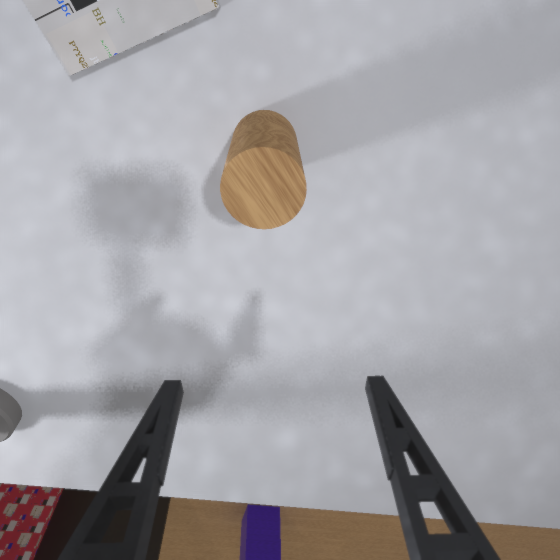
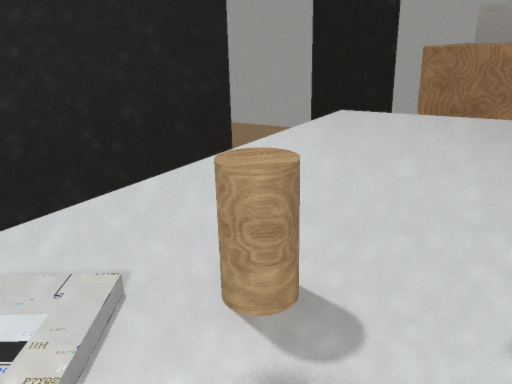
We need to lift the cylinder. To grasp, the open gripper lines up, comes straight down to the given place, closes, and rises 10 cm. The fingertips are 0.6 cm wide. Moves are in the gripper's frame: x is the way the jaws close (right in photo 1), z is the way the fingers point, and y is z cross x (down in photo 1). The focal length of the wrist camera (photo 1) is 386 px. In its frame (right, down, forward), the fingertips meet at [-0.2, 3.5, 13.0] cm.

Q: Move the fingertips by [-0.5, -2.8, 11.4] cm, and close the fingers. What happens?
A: It's held firmly, and lifts cleanly.

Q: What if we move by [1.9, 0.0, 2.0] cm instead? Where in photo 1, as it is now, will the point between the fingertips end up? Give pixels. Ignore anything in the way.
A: [324, 341]

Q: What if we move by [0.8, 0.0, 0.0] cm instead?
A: [298, 383]
